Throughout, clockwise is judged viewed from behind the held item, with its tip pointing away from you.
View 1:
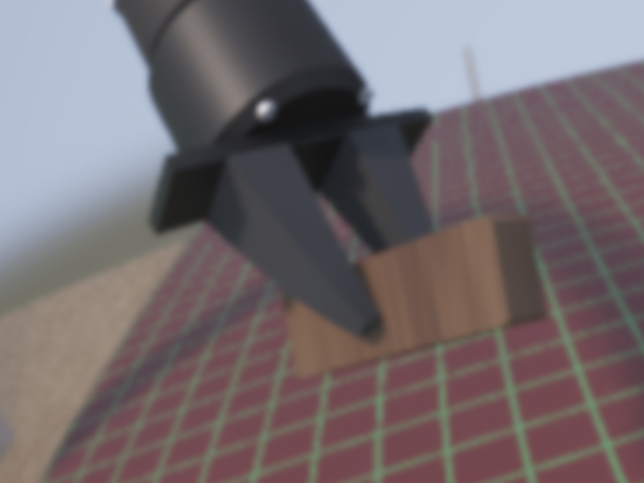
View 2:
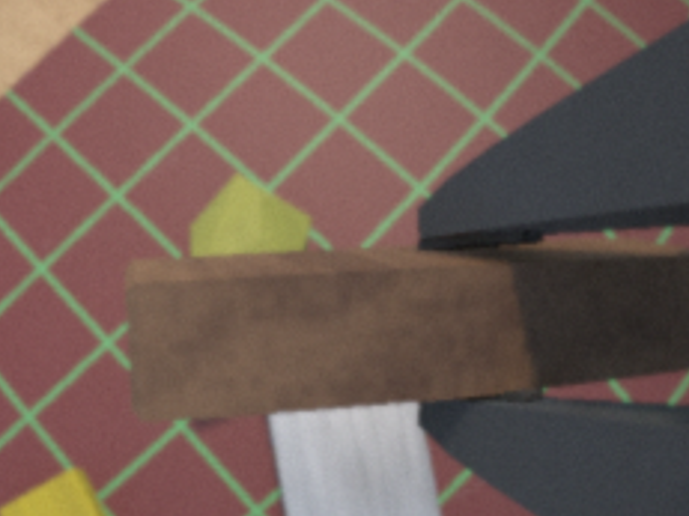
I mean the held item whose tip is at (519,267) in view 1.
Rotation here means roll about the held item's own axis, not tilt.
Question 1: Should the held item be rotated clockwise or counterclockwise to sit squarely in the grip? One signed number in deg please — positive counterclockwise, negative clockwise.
-11
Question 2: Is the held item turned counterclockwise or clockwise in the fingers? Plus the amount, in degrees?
Counterclockwise, 11 deg
